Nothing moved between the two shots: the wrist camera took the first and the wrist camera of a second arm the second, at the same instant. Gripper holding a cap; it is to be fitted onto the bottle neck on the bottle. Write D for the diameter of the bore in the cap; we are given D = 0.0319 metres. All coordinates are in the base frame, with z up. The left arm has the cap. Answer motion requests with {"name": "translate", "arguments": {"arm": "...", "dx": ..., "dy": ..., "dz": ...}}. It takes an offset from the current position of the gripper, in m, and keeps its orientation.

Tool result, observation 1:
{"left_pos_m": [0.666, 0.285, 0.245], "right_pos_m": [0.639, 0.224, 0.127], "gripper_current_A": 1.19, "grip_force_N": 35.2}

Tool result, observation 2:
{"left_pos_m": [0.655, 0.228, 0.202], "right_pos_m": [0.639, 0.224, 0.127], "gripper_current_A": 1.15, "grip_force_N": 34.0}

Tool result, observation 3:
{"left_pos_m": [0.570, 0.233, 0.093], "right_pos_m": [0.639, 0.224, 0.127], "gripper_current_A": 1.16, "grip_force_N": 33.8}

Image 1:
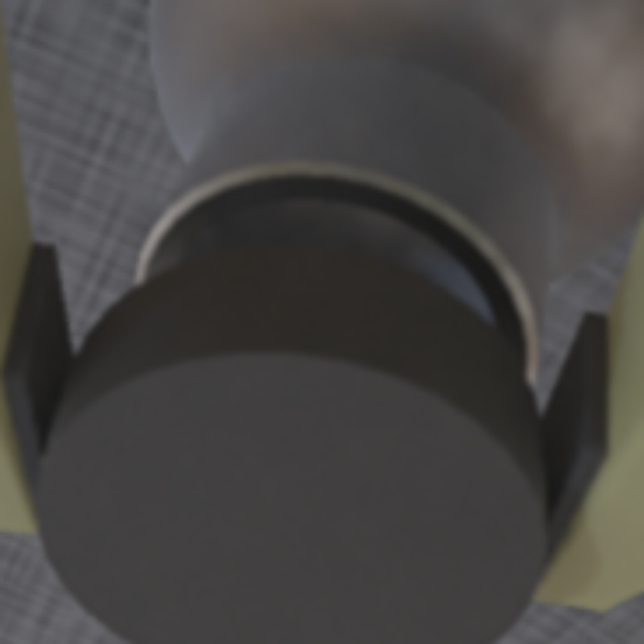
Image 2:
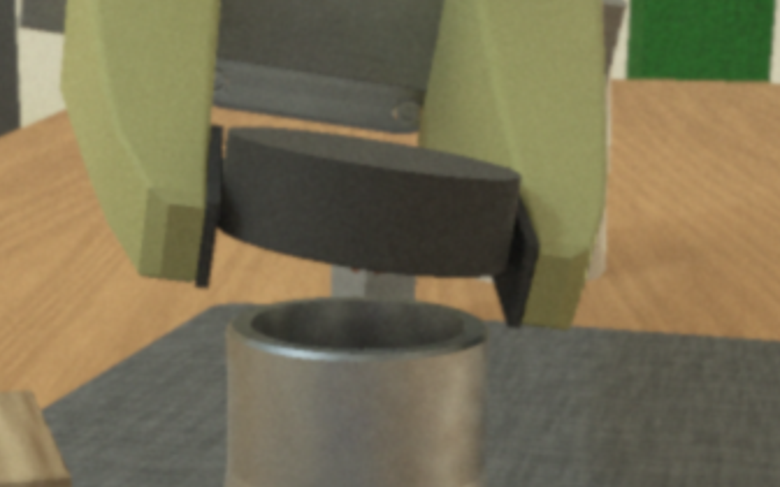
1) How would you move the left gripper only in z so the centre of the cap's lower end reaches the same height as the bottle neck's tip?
{"name": "translate", "arguments": {"arm": "left", "dx": 0.000, "dy": 0.000, "dz": -0.010}}
